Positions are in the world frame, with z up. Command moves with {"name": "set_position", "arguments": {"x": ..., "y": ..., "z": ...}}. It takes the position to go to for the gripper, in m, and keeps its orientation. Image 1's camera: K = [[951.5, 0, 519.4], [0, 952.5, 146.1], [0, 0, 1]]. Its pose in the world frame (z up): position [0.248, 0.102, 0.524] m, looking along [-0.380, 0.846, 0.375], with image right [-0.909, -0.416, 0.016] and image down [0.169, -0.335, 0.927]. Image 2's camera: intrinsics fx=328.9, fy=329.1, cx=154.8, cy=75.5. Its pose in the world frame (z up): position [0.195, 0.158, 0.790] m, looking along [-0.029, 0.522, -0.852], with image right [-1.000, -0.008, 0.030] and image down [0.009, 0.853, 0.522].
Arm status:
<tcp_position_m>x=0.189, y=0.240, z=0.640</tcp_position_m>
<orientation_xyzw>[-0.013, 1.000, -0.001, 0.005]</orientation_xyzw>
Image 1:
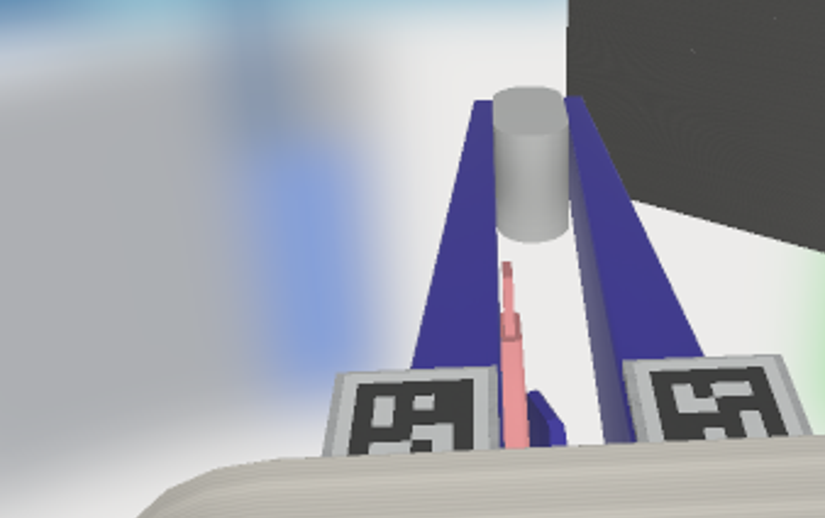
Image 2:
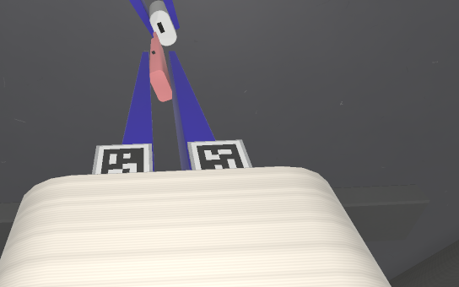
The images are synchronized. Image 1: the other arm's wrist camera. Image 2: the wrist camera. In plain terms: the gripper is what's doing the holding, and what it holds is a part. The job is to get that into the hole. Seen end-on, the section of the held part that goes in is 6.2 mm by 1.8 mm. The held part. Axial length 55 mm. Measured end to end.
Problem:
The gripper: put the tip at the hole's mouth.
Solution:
{"name": "set_position", "arguments": {"x": 0.186, "y": 0.239, "z": 0.629}}
